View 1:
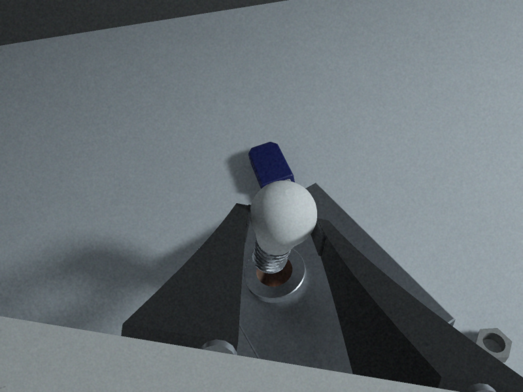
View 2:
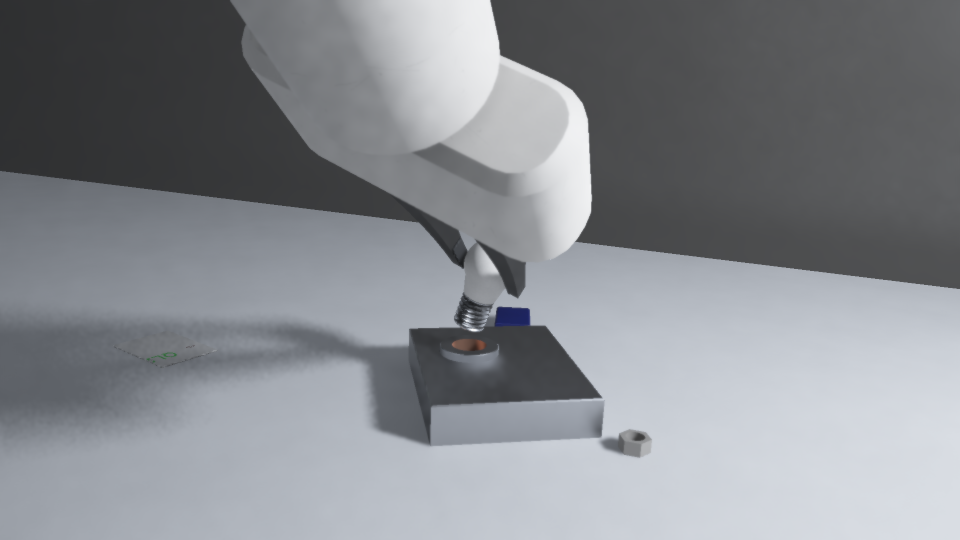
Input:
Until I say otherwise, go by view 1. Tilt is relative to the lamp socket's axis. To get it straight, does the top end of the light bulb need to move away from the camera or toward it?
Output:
Away
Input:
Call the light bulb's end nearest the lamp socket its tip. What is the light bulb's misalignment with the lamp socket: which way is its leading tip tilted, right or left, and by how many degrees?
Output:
Left, 18.3 degrees
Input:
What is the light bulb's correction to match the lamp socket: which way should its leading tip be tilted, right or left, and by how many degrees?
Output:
Right, 18.3 degrees
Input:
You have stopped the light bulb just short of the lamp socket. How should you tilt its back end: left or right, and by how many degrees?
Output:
Left, 18.3°
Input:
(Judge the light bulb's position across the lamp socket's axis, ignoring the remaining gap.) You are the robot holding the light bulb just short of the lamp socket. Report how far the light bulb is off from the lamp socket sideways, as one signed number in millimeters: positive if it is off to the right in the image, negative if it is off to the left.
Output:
-0.9 mm
